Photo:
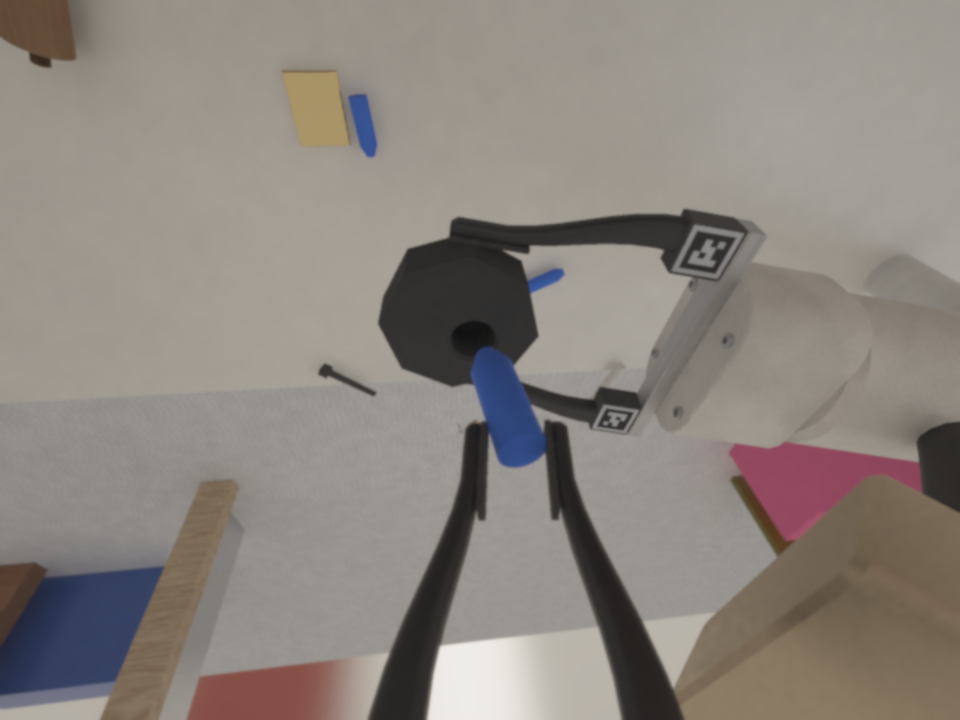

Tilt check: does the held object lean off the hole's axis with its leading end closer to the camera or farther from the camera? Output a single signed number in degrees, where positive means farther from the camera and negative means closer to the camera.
1
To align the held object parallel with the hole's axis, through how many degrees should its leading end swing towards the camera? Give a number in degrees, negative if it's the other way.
1
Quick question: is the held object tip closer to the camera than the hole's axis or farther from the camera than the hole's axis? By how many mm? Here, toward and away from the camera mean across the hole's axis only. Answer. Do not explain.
Closer, 0.1 mm
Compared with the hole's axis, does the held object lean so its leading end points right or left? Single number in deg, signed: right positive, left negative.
-9
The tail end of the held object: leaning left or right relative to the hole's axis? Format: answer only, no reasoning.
Right
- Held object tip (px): (486, 354)
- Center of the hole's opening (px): (473, 341)
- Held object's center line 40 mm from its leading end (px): (521, 449)
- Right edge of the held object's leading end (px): (495, 352)
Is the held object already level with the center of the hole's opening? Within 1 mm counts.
No
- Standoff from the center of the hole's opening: 7.8 mm
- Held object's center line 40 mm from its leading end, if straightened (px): (497, 455)
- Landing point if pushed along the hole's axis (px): (484, 339)
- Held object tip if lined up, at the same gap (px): (474, 356)
